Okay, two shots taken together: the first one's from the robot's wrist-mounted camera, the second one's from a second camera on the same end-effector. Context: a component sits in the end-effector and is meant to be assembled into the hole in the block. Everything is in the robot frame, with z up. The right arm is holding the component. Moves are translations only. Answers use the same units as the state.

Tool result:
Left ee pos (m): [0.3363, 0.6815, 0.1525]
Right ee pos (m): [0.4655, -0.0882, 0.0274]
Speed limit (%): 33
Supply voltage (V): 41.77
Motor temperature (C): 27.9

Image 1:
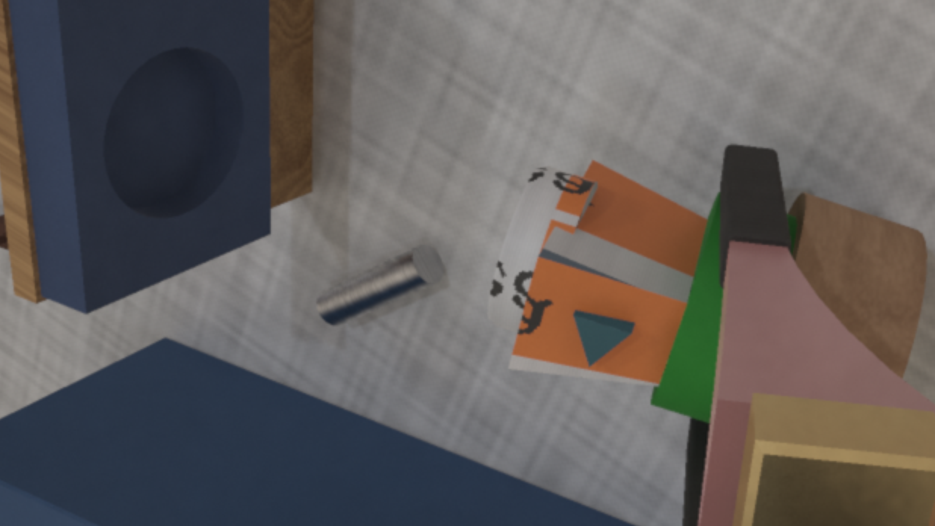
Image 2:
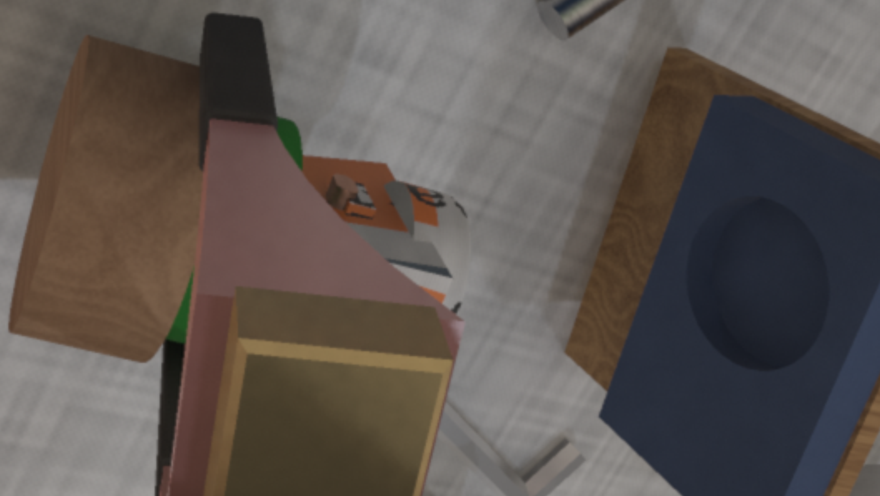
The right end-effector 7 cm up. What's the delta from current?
[0.0000, 0.0000, 0.0700]
